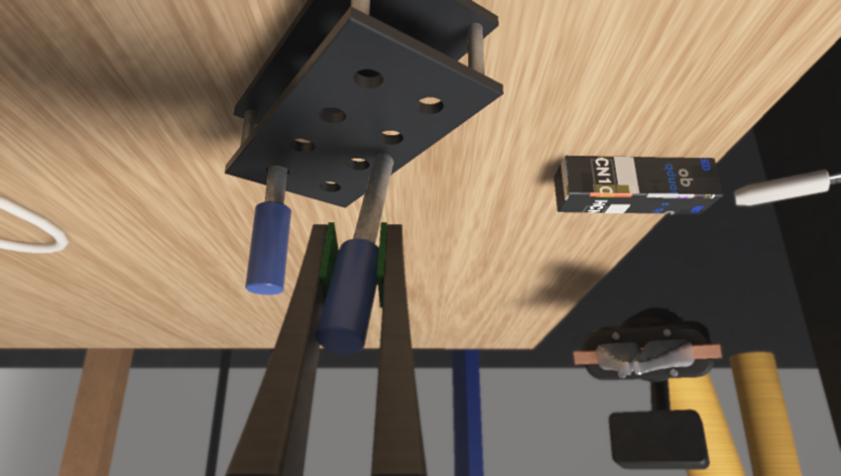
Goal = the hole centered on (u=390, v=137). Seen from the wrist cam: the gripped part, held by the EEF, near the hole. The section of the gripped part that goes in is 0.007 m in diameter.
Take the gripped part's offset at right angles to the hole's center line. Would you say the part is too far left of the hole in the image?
Yes

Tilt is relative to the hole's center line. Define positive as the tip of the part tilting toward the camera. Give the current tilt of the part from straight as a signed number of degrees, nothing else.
-20

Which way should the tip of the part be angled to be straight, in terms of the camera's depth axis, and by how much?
Toward the camera, 20°

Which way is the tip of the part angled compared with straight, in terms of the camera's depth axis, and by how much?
Away from the camera, 20°

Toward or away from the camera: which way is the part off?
Away from the camera

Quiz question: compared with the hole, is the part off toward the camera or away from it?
Away from it

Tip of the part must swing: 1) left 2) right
1

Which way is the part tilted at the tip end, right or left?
Right

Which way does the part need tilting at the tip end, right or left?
Left
